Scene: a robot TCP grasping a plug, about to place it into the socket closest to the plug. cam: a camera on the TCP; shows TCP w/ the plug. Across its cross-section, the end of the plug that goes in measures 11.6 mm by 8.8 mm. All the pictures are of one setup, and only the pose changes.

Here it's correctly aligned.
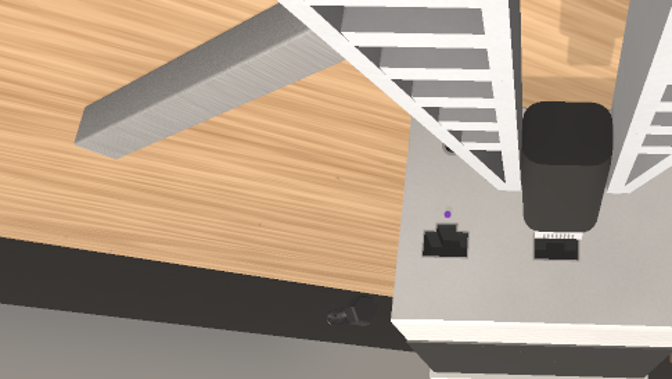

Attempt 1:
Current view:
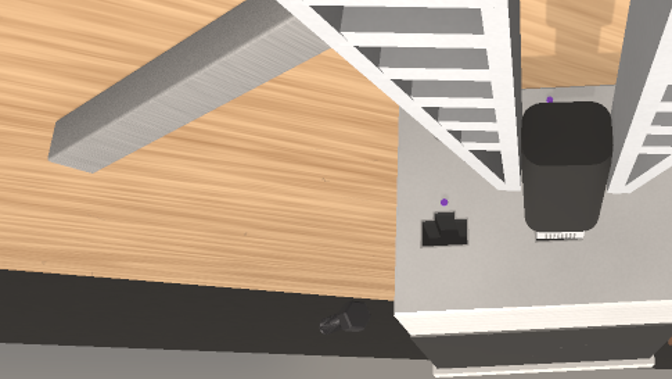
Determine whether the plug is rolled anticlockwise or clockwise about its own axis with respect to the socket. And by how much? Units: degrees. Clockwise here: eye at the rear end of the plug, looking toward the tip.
Clockwise, 1 degree
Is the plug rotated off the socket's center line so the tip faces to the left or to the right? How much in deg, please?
0 degrees
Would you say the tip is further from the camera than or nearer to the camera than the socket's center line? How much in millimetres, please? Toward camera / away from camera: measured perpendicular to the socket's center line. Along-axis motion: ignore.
Nearer, 3.3 mm
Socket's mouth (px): [558, 227]
